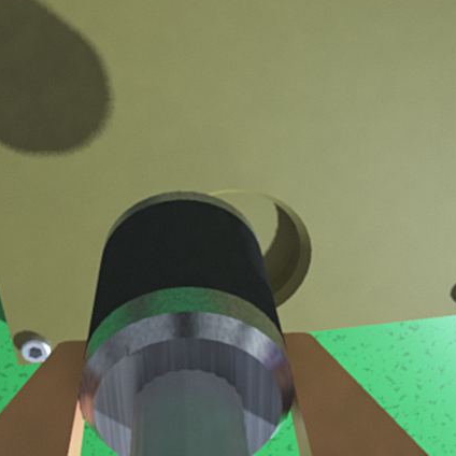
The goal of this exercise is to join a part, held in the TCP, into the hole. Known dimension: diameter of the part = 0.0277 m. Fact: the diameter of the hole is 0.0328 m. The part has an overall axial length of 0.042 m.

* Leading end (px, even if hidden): (181, 251)
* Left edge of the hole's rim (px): (161, 269)
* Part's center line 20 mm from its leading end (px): (185, 343)
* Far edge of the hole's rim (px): (239, 314)
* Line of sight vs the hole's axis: 40°
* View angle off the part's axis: 39°
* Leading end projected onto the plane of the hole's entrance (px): (176, 187)

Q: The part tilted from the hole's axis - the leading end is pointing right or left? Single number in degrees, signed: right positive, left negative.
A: 1

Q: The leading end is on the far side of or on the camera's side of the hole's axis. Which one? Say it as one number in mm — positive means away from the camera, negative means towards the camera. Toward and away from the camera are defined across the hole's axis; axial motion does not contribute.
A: -20.6

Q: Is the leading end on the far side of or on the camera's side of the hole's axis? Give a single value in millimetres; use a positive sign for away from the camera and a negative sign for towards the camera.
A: -20.6
